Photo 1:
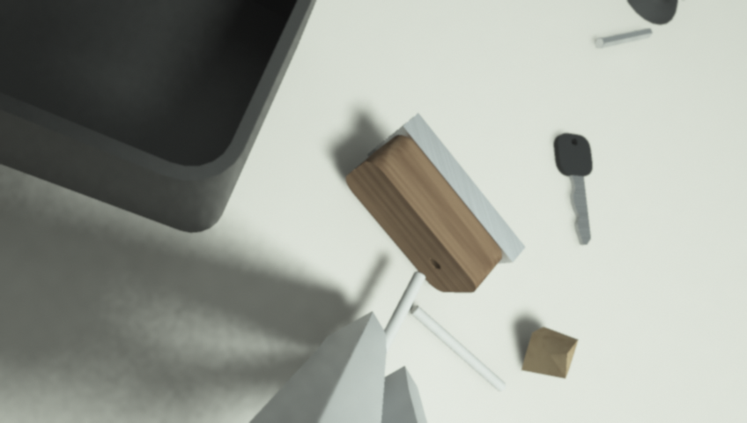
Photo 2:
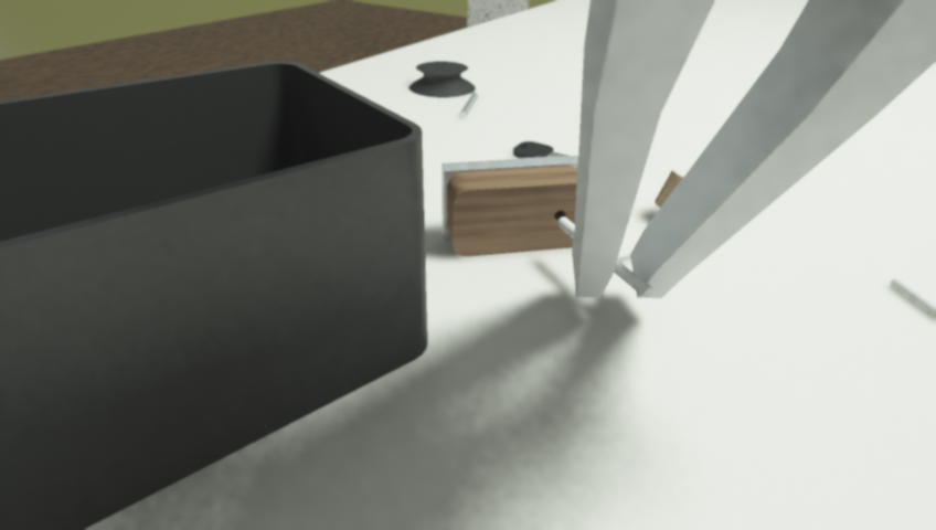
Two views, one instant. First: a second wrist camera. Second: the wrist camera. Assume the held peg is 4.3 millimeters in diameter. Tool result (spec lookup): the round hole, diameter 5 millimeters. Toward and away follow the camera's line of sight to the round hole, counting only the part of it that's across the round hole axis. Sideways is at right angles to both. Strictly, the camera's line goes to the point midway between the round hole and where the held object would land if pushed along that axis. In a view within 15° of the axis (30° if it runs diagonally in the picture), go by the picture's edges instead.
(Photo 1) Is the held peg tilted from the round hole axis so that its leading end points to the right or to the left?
left

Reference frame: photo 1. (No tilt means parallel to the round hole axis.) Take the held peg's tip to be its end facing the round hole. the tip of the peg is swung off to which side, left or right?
left

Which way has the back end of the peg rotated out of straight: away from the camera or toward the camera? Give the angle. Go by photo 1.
Away from the camera, 5.5°

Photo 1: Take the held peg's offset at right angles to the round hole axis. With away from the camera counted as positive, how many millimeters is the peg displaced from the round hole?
-2.3 mm

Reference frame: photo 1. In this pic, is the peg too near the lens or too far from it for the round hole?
Too near

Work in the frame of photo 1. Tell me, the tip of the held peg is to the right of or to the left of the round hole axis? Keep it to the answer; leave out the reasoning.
left

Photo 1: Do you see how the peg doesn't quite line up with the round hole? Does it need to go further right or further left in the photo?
It needs to go further right.
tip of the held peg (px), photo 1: (420, 274)
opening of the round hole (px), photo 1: (435, 264)
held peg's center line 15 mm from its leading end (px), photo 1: (400, 313)
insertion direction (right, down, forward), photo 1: [0.67, -0.62, 0.40]
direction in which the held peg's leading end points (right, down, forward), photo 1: [0.48, -0.80, 0.35]
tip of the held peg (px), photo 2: (561, 221)
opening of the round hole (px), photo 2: (560, 215)
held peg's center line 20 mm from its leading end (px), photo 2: (593, 247)
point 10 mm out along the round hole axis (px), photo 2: (568, 228)
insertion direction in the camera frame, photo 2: [-0.18, -0.55, 0.81]
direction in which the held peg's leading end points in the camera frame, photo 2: [-0.44, -0.52, 0.74]
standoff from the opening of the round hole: 7.6 mm
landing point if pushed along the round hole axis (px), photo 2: (555, 212)
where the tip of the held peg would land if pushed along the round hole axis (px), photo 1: (433, 259)
